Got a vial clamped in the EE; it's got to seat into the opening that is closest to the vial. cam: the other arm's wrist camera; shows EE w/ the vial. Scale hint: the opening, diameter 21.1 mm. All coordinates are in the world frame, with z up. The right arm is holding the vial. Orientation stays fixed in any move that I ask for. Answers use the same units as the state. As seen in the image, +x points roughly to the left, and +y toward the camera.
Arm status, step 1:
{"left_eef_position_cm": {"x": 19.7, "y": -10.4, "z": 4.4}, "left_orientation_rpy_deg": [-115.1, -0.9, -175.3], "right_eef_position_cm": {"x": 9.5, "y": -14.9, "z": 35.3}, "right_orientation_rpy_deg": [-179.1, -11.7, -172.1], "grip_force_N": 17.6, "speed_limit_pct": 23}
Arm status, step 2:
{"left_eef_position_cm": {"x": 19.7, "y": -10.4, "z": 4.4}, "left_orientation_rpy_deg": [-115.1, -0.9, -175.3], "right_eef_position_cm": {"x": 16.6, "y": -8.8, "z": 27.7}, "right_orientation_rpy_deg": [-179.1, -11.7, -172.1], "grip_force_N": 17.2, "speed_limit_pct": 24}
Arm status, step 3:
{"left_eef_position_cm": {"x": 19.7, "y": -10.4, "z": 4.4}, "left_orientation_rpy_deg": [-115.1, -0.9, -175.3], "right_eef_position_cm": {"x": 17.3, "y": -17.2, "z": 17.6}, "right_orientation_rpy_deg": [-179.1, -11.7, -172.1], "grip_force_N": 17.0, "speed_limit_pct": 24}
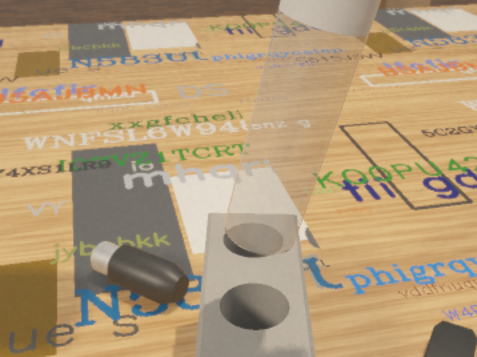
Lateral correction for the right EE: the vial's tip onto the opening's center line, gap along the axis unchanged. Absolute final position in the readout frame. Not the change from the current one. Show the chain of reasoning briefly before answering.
Now at {"x": 17.3, "y": -17.2, "z": 17.6}
Move by {"x": 0.0, "y": -0.1, "z": 0.0}
x: 17.3 + 0.0 = 17.3
y: -17.2 - 0.1 = -17.3
z: 17.6 + 0.0 = 17.6
Answer: {"x": 17.3, "y": -17.3, "z": 17.6}
